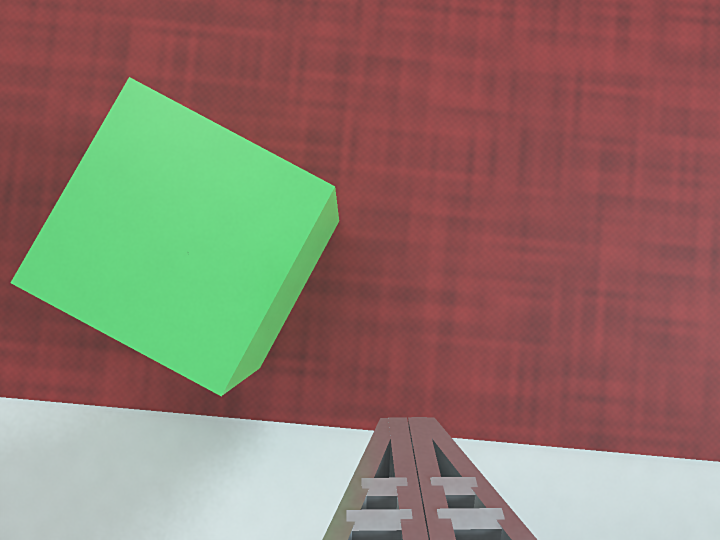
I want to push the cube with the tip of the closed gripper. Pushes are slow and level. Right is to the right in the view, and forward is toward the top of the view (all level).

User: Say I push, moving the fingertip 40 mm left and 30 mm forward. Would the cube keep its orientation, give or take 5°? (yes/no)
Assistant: no
